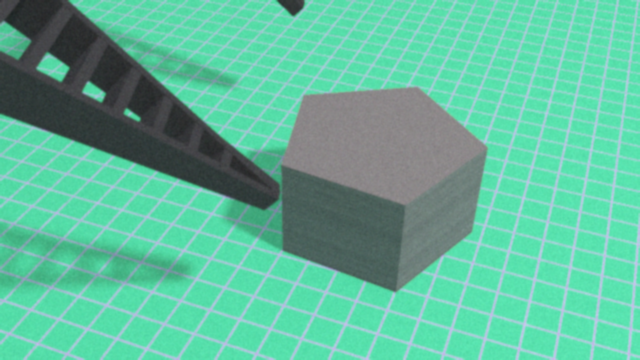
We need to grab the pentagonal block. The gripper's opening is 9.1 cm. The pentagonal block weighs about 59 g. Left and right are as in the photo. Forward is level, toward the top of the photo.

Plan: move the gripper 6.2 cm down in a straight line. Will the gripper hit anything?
Yes
